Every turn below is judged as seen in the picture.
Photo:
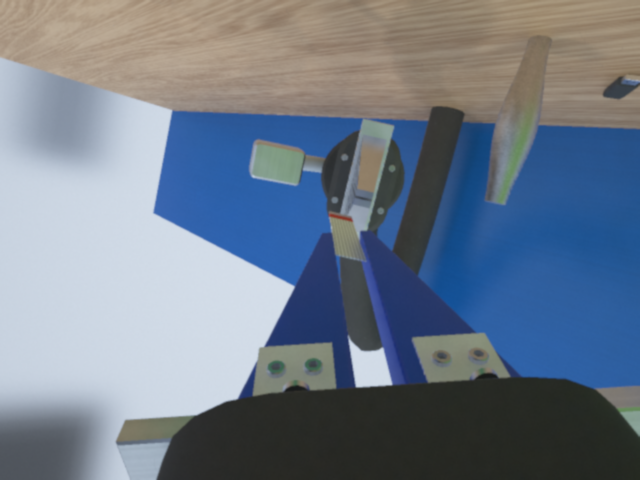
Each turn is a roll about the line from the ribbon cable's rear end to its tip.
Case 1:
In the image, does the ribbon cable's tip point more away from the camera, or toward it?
away
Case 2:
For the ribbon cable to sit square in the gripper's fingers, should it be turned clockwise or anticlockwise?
anticlockwise
